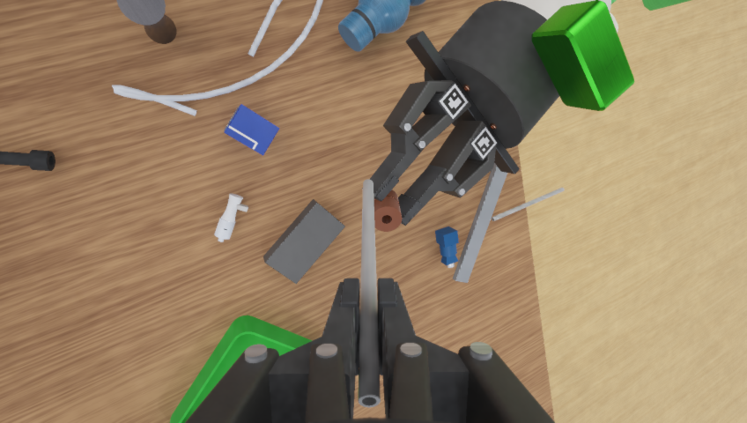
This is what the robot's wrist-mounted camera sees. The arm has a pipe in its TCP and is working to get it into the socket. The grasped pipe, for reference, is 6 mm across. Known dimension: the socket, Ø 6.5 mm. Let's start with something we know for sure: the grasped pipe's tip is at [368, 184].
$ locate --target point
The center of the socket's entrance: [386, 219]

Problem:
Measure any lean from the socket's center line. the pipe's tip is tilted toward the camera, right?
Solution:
no
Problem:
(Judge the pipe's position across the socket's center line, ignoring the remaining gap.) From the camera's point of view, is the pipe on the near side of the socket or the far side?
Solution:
The near side.
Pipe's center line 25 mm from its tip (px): [368, 206]
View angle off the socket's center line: 35°
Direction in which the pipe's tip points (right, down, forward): [-0.02, -0.52, 0.85]
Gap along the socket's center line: 6.0 mm
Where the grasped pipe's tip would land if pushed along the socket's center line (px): [367, 179]
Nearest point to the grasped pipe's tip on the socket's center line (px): [387, 224]
